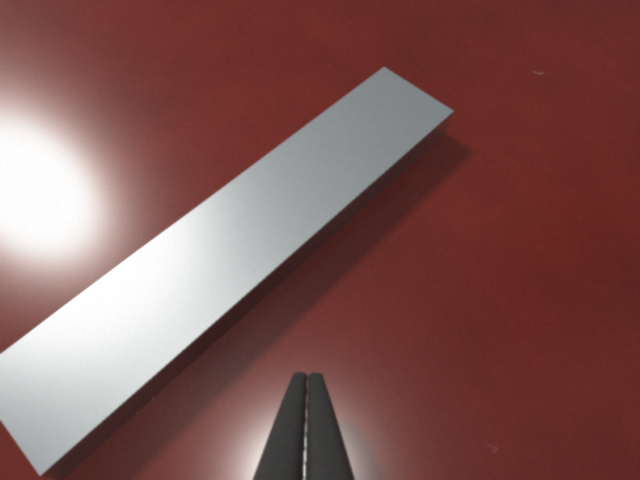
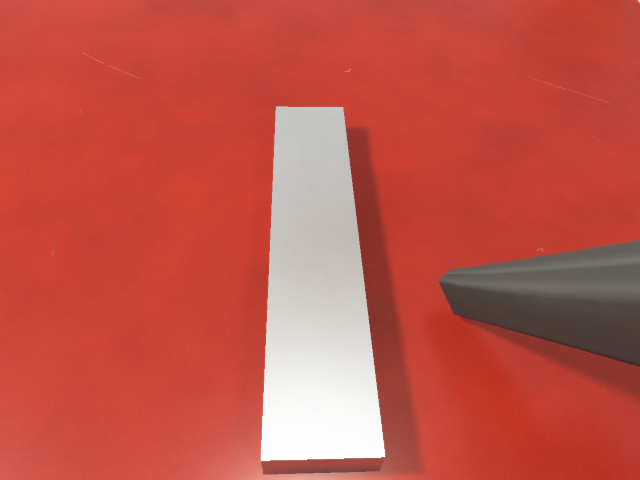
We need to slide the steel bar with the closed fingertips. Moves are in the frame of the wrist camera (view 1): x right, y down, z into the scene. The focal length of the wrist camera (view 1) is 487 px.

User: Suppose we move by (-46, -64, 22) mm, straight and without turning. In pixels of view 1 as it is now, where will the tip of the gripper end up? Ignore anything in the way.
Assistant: (159, 163)

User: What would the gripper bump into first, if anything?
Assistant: The steel bar

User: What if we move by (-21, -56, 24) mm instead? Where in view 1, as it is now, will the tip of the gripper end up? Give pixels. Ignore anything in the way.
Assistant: (242, 187)

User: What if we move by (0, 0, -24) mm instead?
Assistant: (304, 431)
